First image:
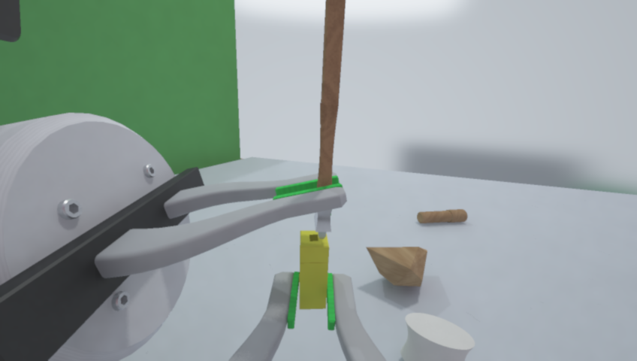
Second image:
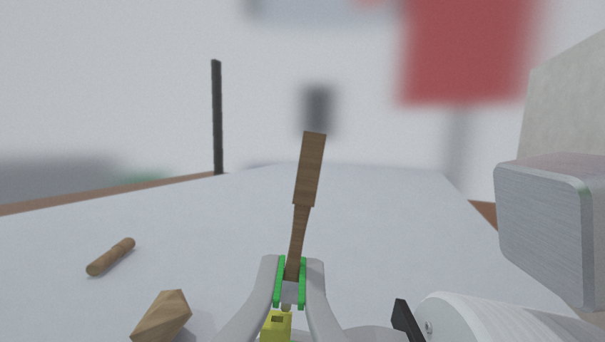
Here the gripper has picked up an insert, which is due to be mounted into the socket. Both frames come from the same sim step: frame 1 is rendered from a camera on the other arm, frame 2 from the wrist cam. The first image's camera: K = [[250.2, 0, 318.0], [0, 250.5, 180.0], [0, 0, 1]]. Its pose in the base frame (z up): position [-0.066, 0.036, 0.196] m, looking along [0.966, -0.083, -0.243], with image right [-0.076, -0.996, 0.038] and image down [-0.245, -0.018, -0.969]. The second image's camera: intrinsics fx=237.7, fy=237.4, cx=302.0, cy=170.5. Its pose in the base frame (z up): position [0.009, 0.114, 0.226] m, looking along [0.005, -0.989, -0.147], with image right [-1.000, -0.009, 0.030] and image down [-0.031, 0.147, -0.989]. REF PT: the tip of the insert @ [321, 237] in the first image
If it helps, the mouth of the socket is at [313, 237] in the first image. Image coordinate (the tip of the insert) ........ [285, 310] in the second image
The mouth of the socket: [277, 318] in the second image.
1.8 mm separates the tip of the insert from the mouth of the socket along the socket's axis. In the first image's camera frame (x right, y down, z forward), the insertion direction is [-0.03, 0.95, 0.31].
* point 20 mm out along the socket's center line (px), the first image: [315, 186]
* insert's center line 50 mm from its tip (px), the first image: [330, 87]
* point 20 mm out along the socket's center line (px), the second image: [281, 272]
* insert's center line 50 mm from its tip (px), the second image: [304, 192]
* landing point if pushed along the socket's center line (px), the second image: [284, 314]
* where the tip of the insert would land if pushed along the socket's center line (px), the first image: [321, 241]
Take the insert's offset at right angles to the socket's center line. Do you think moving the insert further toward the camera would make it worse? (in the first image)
Yes
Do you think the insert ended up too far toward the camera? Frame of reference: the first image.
Yes
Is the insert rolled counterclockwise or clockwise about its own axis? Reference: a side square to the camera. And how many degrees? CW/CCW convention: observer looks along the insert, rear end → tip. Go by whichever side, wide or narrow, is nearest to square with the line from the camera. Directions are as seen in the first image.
Hard to tell from this view: probably between 8 degrees clockwise and 31 degrees counterclockwise. I'd look again from closer, or from another side.
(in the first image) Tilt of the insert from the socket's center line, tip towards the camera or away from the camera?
away
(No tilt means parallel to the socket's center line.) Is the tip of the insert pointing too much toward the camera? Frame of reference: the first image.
No
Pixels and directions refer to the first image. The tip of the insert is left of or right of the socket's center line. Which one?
right
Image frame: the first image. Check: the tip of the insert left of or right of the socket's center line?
right
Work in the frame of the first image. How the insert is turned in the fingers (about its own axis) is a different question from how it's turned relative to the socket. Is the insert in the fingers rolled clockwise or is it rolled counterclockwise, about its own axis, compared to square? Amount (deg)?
0 degrees
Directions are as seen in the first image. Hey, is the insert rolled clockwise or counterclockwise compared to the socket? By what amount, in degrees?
0 degrees
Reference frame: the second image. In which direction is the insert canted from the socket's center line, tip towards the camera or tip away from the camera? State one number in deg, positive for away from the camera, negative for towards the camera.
0
